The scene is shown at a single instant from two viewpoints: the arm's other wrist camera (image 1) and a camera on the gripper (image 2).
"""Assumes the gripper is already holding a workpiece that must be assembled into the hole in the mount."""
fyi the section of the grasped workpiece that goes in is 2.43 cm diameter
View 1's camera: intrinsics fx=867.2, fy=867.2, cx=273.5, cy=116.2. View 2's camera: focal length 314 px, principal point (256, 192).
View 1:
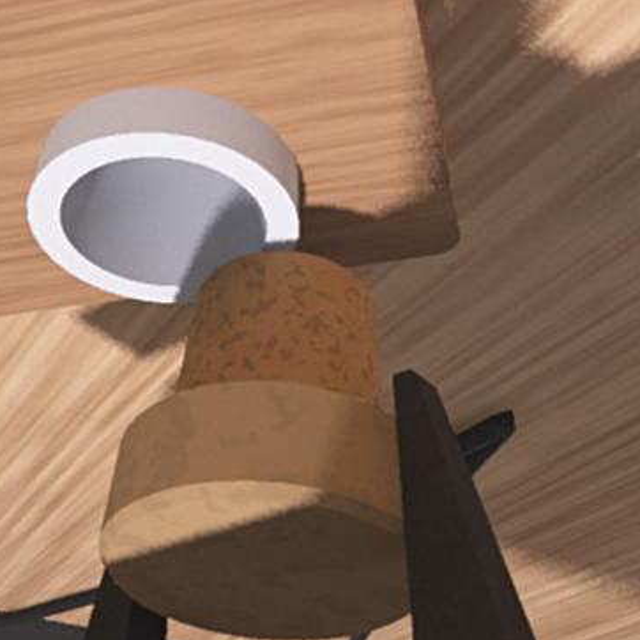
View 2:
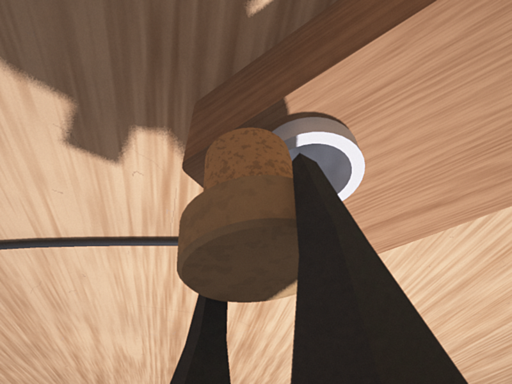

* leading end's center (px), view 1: (285, 311)
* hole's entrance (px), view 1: (163, 227)
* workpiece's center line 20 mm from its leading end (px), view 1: (274, 457)
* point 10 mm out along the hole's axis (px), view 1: (153, 298)
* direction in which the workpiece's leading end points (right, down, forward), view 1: [0.07, -0.63, 0.77]
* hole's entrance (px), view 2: (310, 177)
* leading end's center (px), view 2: (247, 161)
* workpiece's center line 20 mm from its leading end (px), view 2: (255, 221)
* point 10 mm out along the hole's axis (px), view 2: (315, 201)
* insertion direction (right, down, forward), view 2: [-0.03, -0.71, 0.71]
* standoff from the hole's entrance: 2.3 mm
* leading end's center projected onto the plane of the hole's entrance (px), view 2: (247, 156)
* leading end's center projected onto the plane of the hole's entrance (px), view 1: (285, 296)

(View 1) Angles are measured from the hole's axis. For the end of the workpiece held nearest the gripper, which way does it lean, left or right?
left

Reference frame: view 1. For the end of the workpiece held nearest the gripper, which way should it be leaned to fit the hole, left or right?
right

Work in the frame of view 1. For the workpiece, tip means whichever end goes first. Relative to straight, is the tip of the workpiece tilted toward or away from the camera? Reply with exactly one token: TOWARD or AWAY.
AWAY

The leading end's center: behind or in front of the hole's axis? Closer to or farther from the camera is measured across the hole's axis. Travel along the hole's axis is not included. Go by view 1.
behind

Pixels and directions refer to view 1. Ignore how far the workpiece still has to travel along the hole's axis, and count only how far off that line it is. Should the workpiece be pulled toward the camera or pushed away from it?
pulled

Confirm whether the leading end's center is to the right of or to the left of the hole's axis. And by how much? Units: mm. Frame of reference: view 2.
left, 17.0 mm

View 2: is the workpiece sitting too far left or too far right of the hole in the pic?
too far left

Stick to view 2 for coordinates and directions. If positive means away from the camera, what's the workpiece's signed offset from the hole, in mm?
-11.0 mm

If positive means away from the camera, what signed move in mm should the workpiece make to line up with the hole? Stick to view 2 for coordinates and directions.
+11.0 mm
